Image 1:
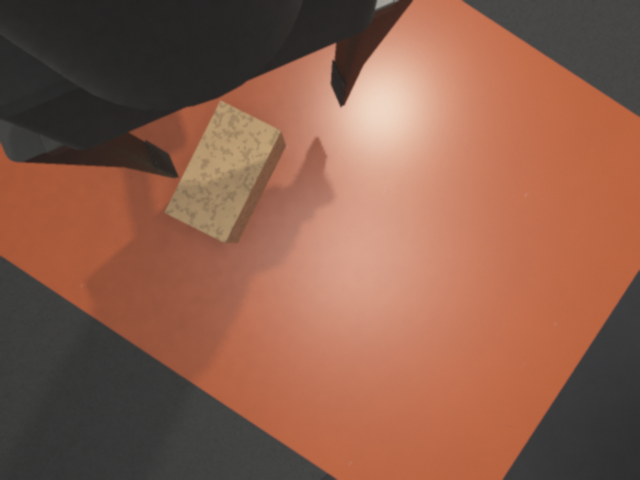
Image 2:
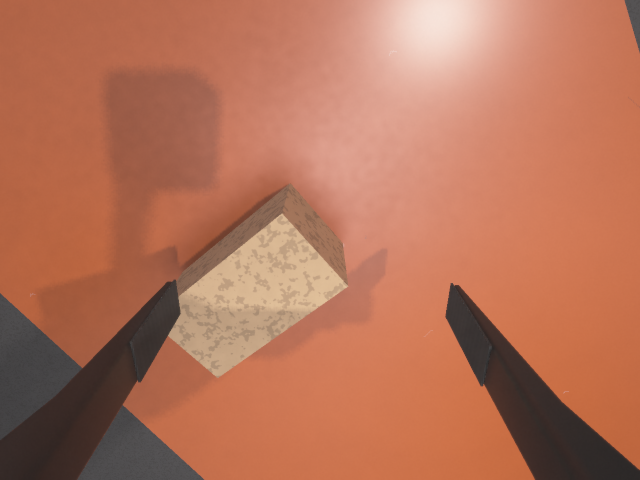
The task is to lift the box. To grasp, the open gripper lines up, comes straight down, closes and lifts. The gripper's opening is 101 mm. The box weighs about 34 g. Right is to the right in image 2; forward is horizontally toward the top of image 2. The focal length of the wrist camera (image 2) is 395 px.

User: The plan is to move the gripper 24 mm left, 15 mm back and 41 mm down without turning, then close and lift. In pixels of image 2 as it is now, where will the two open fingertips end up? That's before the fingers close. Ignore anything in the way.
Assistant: [162, 279] and [369, 281]

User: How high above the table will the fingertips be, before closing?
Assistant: 17 mm

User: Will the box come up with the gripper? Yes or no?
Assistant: Yes

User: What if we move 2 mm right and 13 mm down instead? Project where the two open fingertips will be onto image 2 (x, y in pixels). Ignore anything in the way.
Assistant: [194, 279] and [443, 282]

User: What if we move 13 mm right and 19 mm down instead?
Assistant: [224, 273] and [465, 276]

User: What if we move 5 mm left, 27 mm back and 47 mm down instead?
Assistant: [207, 294] and [404, 296]

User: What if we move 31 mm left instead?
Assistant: [96, 296] and [365, 299]

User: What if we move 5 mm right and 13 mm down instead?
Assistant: [202, 281] and [451, 284]

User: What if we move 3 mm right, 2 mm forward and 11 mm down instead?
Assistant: [193, 278] and [446, 282]

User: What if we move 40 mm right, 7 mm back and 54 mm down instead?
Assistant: [293, 253] and [493, 255]
